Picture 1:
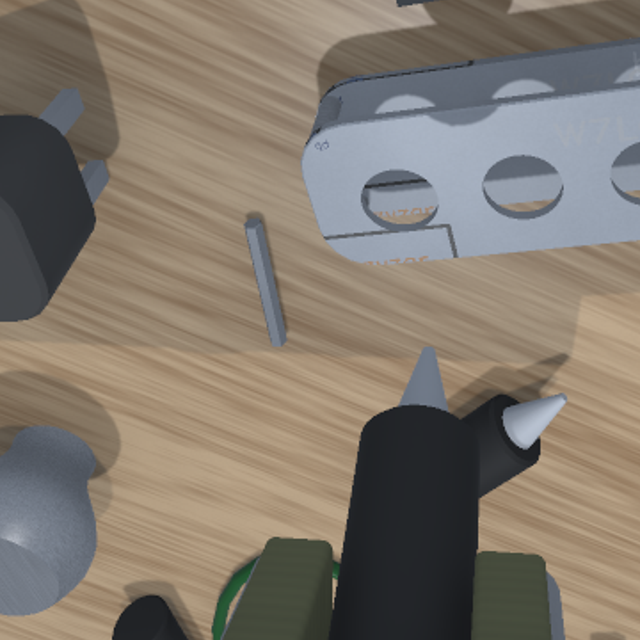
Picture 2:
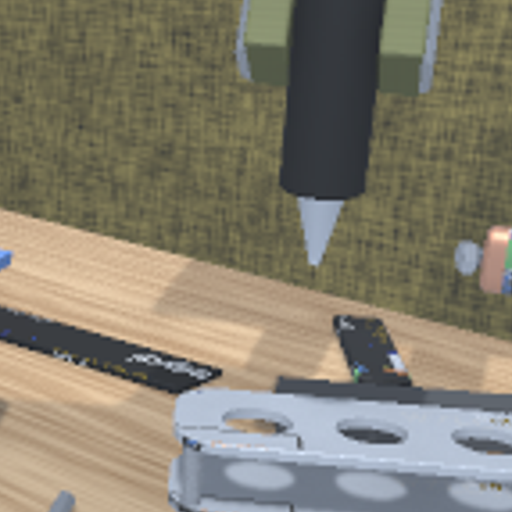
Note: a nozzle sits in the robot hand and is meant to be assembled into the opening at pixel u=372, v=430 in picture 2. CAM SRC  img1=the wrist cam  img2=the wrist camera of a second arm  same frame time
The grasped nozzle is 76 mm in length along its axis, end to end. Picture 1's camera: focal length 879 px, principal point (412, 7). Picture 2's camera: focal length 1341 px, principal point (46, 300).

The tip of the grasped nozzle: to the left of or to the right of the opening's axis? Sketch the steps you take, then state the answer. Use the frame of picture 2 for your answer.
Tip at (314, 264), opening at (372, 430)
Gap along the axis ≈ 41.8 mm
Pushed straight in, it lands at (296, 427)
Its miss has a component of 75.2 px left
Scale that way ≈ 4.13 px/mm
Offset = 75.2 / 4.13 = 18.2 mm
Final answer: Left
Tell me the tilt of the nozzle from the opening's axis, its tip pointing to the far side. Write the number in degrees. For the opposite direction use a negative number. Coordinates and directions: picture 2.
3
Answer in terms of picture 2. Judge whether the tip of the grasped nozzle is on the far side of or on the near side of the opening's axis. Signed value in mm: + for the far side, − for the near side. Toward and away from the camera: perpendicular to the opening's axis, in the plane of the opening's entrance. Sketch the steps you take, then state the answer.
Picture 2: tip at (314, 264), opening at (372, 430)
Picture 1: tip at (428, 350), opening at (522, 187)
Let g be the gap along the axis, d the offset away from picture 2's camera, and s the offset to the right in picture 2
s ≈ -18.2 mm
In picture 2 it looks 37.4 mm out along the axis: 0.94 g + 0.35 d + 0.01 s = 37.4
In picture 1 it looks 29.4 mm out along the axis: 0.61 g - 0.79 d = 29.4
Solving: g = 41.8 mm, d = -4.9 mm
Final answer: -4.9
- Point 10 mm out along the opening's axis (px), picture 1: (523, 217)
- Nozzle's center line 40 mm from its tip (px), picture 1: (407, 577)
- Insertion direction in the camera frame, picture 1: [0.09, -0.44, 0.89]
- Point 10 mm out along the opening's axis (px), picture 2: (376, 393)
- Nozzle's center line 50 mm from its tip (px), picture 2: (335, 54)
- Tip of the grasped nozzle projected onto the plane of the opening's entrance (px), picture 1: (442, 204)
